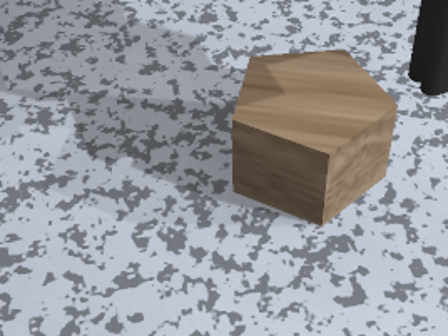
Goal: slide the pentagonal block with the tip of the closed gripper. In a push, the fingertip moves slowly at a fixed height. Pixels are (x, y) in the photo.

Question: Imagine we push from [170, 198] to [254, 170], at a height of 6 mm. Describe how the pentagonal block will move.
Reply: It slides along with almost no turn.
